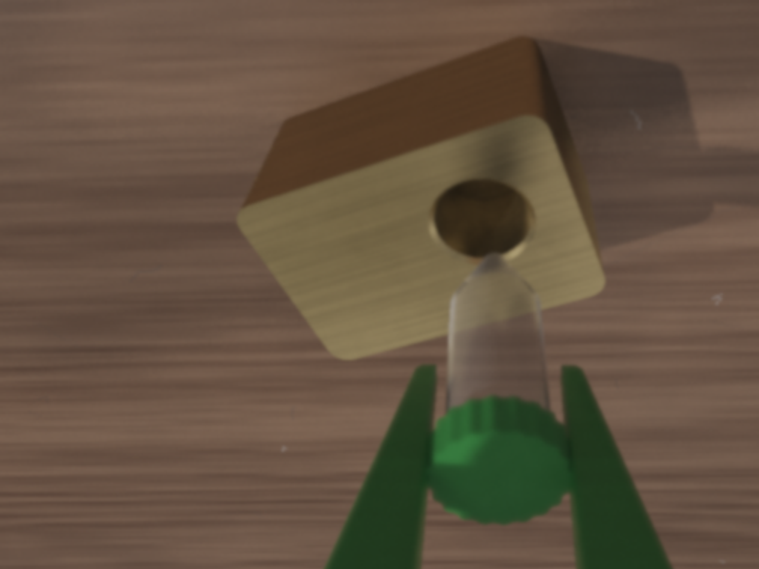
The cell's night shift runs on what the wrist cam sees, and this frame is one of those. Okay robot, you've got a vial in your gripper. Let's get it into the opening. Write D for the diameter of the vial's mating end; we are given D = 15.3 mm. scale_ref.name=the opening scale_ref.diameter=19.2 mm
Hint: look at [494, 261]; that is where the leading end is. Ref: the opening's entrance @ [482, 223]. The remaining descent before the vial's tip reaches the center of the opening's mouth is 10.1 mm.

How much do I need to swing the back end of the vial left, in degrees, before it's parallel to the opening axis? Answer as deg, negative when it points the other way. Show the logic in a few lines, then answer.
Leading end at [494, 261]
30 mm back along its center line: [497, 377]
If it were straight, that would be at [493, 386]
The difference has a component of 3.4 px right
At about 6.58 px/mm, that's 3.4 / 6.58 = 0.5 mm
Its back end leans asin(0.5 / 30) = 1° that way, so its leading end points left
Final answer: +1
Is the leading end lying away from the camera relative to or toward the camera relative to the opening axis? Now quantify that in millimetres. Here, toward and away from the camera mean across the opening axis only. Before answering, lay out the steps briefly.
Leading end at [494, 261], opening at [482, 223]
Gap along the axis ≈ 10.1 mm
Pushed straight in, it lands at [494, 228]
Its miss has a component of 5.1 px away from the camera
Scale that way ≈ 4.09 px/mm
Offset = 5.1 / 4.09 = 1.2 mm
Final answer: Away, 1.2 mm
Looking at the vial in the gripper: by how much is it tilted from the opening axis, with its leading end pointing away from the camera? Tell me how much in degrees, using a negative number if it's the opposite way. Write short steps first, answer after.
If it were straight, the vial would be seen about 39° from end-on
It's seen about 36° from end-on
Its back end leans 39 - 36 = 3° toward the camera, so its leading end points away from the camera
Final answer: +3
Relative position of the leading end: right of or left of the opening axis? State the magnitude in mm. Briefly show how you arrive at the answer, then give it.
Leading end at [494, 261], opening at [482, 223]
Gap along the axis ≈ 10.1 mm
Pushed straight in, it lands at [494, 228]
Its miss has a component of 12.6 px right
Scale that way ≈ 5.1 px/mm
Offset = 12.6 / 5.1 = 2.5 mm
Final answer: Right, 2.5 mm
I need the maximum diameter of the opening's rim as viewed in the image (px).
98 px
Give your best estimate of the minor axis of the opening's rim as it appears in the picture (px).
79 px
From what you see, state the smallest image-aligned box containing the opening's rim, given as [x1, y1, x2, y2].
[433, 182, 531, 261]
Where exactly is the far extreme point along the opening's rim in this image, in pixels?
[481, 261]
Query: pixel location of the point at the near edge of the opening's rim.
[482, 182]
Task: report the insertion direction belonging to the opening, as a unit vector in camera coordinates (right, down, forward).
[0.01, -0.60, 0.80]
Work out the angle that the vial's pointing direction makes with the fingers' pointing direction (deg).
2°
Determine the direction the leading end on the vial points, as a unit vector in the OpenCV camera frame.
[0.00, -0.55, 0.83]
